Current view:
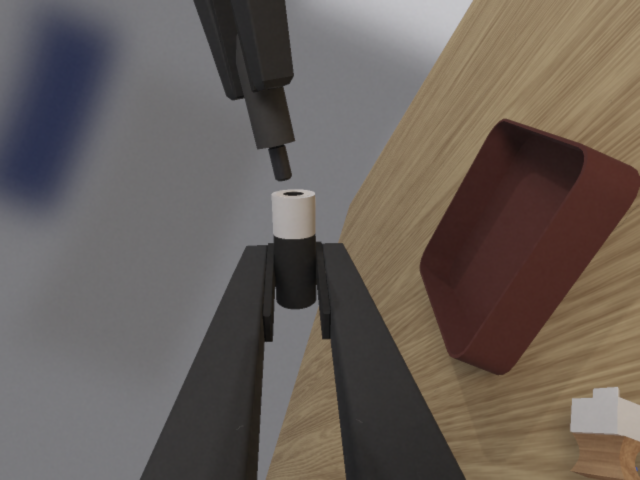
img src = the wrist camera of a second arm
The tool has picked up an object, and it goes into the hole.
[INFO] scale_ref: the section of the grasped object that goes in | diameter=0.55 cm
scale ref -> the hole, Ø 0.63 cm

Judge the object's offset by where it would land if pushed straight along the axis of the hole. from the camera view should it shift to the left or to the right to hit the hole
to the right

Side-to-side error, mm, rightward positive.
-3 mm

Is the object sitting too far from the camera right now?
Yes

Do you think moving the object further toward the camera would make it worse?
No

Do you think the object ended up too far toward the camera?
No

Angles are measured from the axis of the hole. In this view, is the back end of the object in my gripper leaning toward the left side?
Yes
